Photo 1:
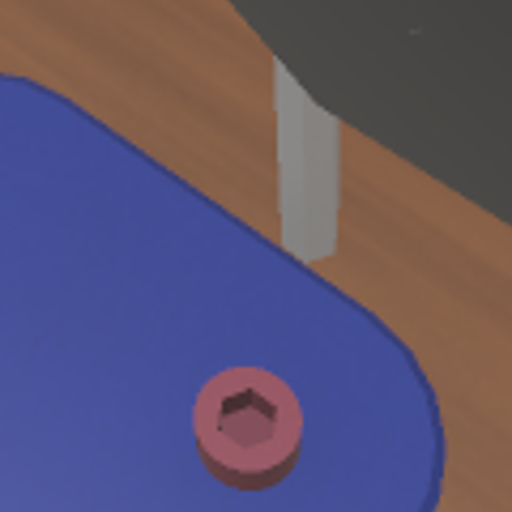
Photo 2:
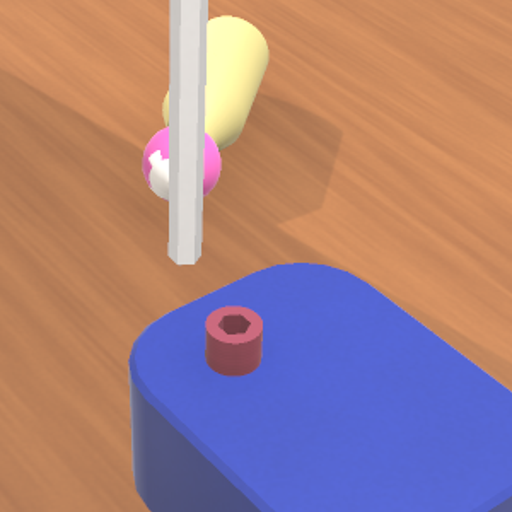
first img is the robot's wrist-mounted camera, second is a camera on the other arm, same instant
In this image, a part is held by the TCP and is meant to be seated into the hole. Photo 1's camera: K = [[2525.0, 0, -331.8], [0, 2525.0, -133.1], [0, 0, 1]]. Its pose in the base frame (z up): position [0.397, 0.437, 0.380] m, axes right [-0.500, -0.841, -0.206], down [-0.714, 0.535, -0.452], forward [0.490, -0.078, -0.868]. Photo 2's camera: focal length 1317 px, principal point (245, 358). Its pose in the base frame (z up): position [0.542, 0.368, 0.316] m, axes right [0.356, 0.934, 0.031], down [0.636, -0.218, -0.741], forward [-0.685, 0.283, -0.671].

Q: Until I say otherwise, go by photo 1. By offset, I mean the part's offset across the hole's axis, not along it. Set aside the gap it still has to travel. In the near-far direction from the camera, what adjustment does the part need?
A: Move it nearer the camera.
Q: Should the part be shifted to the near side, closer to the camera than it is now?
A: Yes
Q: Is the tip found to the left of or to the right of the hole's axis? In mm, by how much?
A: right, 3.7 mm
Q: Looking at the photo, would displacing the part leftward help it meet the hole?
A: Yes
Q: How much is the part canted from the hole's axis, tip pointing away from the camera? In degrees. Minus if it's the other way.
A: -1
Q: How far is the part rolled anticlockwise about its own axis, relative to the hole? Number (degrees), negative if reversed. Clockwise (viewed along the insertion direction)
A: -2
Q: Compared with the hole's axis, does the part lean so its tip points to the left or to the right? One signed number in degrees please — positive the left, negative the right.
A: -1
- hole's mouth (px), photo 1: (247, 418)
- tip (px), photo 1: (309, 237)
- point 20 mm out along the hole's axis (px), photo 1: (244, 327)
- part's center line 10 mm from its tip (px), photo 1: (309, 177)
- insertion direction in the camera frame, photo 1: [0.21, 0.45, 0.87]
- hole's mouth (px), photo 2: (234, 324)
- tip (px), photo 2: (184, 257)
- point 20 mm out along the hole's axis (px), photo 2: (239, 183)
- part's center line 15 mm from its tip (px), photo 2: (186, 138)
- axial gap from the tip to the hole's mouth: 14.6 mm
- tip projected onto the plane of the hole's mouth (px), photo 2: (184, 357)
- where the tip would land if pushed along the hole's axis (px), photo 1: (306, 309)
